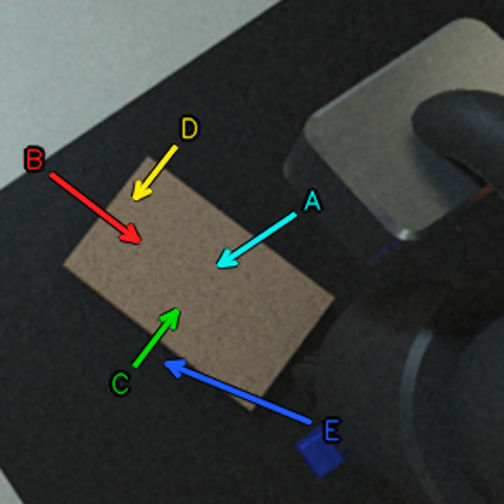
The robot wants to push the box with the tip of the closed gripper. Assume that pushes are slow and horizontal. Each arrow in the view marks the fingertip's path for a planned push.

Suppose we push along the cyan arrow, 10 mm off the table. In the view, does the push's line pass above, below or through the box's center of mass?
Through it

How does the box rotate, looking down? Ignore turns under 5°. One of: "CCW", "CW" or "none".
none
